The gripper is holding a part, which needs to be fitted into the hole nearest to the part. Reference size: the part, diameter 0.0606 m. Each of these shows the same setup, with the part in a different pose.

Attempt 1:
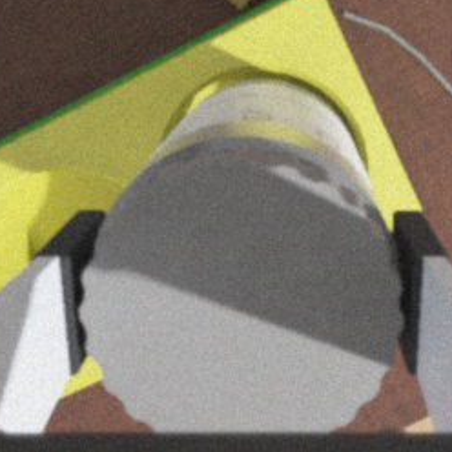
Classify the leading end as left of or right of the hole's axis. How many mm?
0.2 mm left
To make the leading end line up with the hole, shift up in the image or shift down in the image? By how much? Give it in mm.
0.0 mm
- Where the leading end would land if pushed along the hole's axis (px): (262, 172)

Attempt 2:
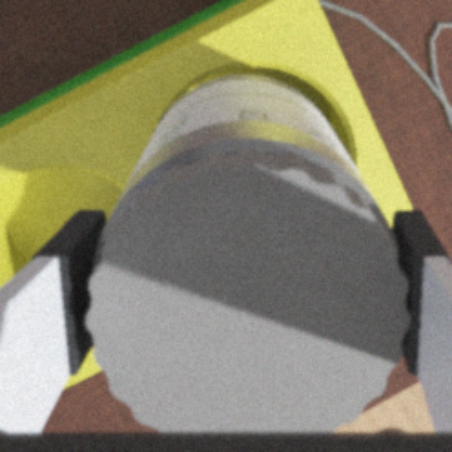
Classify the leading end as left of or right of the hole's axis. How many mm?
3.5 mm left
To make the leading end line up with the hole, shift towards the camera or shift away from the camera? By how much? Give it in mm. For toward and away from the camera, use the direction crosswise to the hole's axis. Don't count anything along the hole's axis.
1.1 mm away
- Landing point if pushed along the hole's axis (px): (243, 164)

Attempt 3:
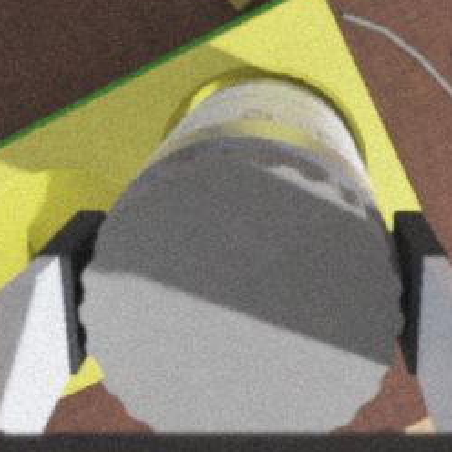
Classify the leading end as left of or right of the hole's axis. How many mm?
0.0 mm
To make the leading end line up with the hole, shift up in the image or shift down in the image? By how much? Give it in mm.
0.0 mm
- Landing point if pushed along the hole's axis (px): (262, 172)

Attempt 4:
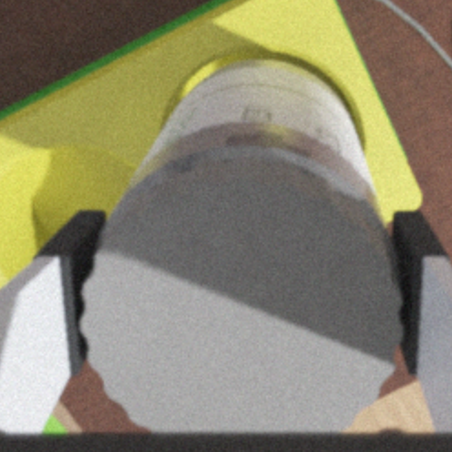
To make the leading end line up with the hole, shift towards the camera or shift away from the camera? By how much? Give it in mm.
0.9 mm away
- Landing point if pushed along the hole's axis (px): (262, 146)
